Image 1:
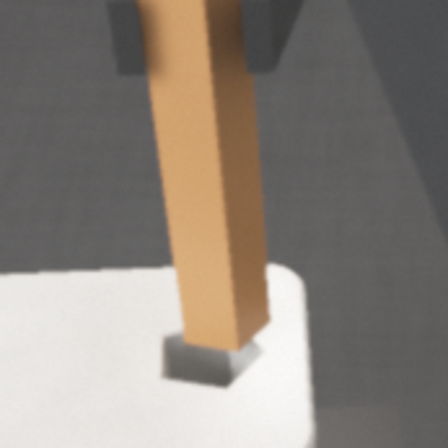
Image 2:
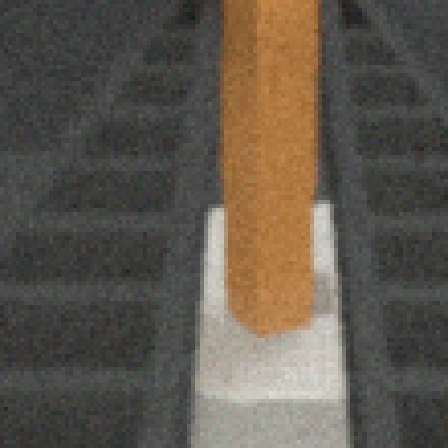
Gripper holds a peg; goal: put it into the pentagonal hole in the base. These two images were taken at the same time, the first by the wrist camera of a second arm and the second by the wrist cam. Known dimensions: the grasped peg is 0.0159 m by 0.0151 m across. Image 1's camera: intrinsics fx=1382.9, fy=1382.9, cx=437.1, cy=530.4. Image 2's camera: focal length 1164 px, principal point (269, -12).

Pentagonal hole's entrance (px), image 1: (208, 354)
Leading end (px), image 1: (224, 323)
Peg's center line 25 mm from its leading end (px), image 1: (211, 202)
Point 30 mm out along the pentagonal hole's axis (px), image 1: (191, 207)
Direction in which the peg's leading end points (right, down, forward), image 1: [-0.03, 0.68, 0.73]
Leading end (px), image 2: (272, 308)
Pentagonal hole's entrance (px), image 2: (287, 292)
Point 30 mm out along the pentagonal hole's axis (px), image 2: (288, 148)
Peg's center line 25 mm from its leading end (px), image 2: (272, 186)
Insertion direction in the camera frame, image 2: [0.00, 0.92, 0.39]
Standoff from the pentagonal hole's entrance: 1 mm
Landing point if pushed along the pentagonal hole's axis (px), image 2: (272, 315)
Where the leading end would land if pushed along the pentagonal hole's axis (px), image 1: (225, 330)

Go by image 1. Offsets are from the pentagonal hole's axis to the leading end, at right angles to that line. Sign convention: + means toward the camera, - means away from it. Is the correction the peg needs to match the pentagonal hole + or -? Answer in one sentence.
The correction is +.

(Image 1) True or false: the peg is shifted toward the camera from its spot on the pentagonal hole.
False
